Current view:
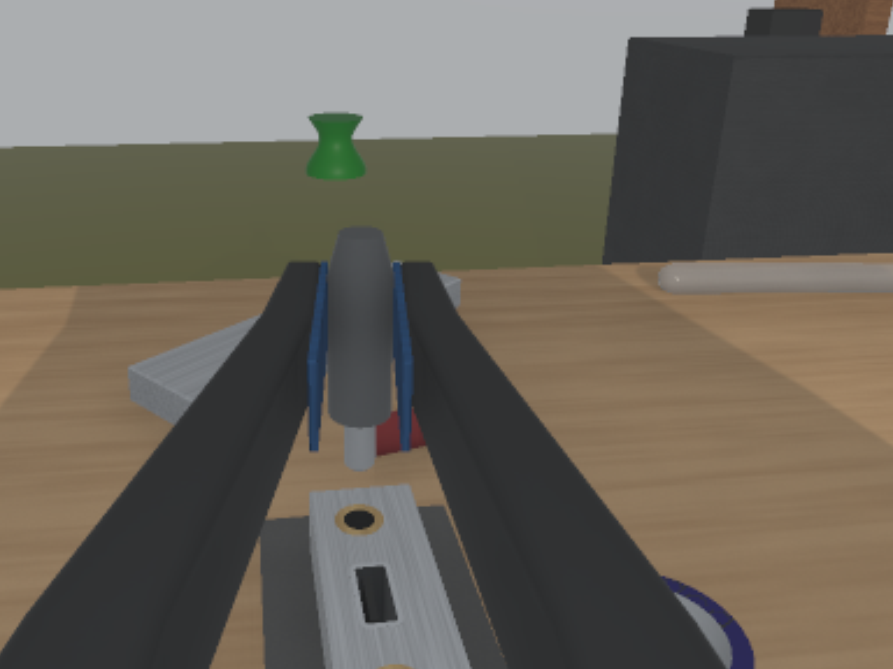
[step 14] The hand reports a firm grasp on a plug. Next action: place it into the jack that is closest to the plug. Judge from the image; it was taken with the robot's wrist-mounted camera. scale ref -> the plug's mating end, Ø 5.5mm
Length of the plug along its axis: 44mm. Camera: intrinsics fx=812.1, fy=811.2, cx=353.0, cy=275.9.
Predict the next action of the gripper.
It's lined up and straight, so guide it straight in.
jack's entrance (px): (359, 519)
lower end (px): (359, 465)
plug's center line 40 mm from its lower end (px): (360, 254)
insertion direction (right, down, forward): [0.00, 0.94, 0.35]
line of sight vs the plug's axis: 56°
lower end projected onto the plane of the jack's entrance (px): (359, 519)
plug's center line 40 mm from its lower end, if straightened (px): (360, 254)
